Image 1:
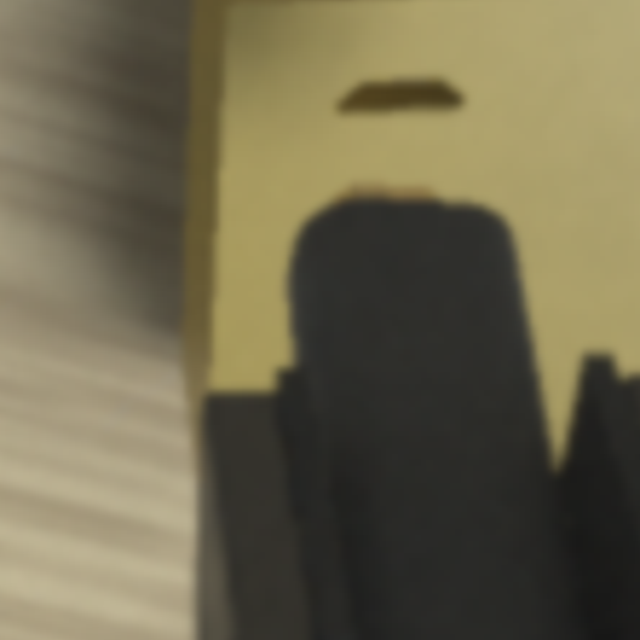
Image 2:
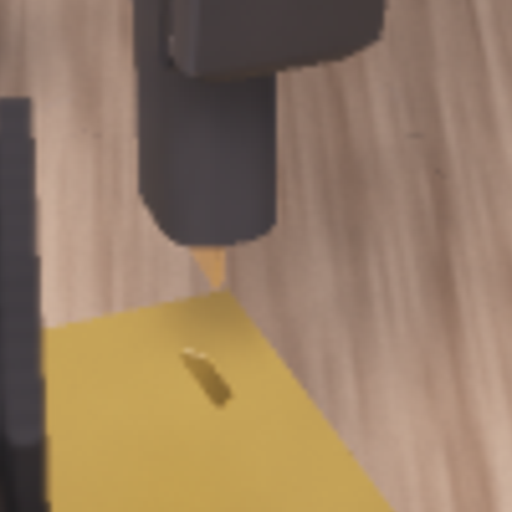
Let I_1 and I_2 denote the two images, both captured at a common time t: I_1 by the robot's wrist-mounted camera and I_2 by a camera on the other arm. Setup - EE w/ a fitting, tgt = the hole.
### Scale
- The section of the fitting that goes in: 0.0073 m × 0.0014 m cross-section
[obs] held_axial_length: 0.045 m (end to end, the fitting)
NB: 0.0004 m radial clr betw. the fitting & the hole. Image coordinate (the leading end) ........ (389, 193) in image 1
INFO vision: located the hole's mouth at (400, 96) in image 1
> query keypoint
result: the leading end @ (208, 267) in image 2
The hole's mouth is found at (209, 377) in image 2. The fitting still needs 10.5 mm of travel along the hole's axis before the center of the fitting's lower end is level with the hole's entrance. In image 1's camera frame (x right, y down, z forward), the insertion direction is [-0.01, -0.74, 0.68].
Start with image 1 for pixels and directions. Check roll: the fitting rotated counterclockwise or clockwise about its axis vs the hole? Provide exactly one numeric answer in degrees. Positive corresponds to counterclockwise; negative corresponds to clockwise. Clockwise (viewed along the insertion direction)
-5
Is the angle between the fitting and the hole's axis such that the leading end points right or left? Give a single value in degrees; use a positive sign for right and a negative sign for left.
4
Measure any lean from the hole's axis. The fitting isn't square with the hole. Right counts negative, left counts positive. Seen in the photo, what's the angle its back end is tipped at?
4°
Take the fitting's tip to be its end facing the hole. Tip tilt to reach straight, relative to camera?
3° away from the camera.
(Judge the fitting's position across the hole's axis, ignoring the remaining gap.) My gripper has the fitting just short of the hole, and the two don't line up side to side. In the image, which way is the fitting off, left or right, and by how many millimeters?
Left, 2 mm
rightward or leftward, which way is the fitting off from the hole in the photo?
leftward
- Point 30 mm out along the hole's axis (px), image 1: (480, 403)
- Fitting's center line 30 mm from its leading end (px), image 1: (438, 566)
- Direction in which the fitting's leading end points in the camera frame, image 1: [0.04, -0.78, 0.62]
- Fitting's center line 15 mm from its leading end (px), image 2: (206, 120)
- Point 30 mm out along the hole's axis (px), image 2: (235, 89)
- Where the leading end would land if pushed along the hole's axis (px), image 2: (200, 362)
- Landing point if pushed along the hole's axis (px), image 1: (366, 97)
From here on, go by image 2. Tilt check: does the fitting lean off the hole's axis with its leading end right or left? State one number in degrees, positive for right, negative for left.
5
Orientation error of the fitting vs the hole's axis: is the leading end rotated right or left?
Right
